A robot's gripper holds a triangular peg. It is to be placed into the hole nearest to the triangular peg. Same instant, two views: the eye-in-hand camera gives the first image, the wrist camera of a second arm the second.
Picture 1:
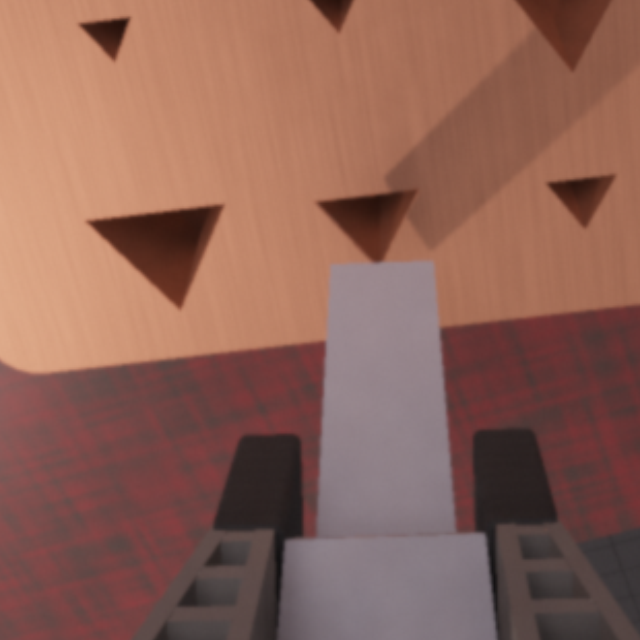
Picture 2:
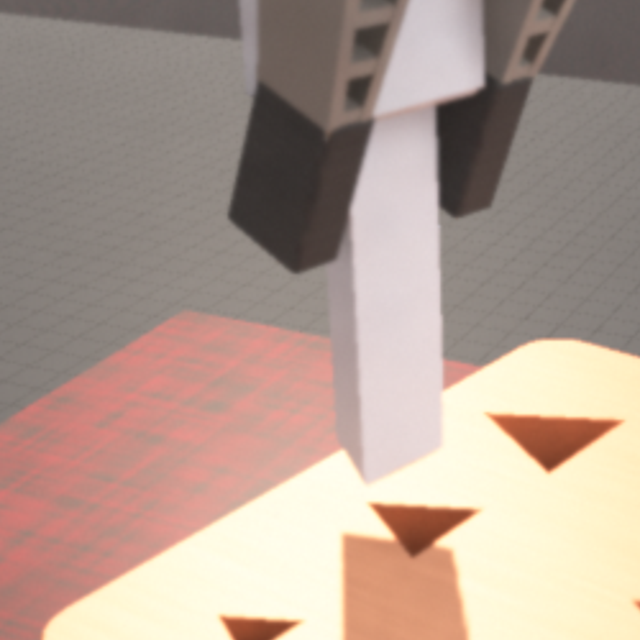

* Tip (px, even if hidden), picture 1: (382, 282)
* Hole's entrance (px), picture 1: (371, 221)
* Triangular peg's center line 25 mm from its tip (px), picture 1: (384, 400)
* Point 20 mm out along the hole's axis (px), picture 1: (370, 299)
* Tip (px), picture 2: (382, 462)
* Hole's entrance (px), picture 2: (421, 522)
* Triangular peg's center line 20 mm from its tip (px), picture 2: (376, 336)
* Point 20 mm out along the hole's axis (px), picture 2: (420, 399)
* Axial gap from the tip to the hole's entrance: 8.4 mm
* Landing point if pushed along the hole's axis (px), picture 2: (382, 512)
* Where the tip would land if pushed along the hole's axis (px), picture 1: (382, 250)
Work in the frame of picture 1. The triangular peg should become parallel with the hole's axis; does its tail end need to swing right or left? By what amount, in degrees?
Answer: 0°
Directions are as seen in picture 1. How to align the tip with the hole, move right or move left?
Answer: Left
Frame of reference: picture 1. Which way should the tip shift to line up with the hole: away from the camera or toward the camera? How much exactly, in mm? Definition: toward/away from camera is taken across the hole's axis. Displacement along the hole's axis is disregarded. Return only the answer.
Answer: 6.1 mm toward
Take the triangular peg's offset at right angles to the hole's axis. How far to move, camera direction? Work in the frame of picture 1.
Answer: 6.1 mm toward the camera.
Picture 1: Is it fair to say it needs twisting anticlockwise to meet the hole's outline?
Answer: Yes
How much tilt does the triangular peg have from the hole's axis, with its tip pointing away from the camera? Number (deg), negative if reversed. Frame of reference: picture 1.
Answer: -2
